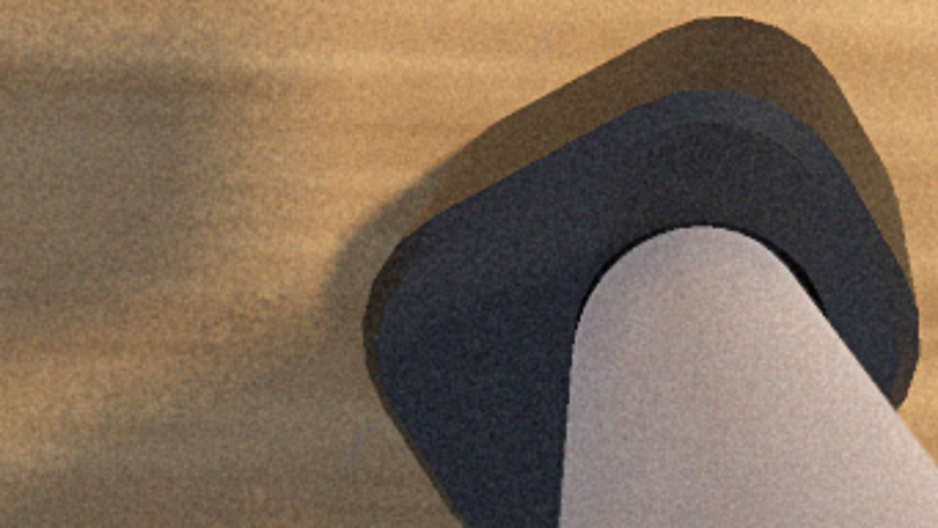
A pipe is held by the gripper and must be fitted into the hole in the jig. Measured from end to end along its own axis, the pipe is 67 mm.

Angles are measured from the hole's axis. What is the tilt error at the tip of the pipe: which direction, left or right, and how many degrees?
Left, 7°

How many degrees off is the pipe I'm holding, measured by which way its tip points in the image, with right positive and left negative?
-7°

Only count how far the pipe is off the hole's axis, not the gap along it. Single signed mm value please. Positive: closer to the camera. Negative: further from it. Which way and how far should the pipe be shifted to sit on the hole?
-1

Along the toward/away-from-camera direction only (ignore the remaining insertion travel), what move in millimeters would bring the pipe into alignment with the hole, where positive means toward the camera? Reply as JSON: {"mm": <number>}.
{"mm": -1}

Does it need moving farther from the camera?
Yes.

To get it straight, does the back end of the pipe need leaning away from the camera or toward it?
Away from the camera

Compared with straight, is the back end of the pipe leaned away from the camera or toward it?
Toward the camera

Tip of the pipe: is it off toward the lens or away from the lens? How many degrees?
Away from the lens, 19°
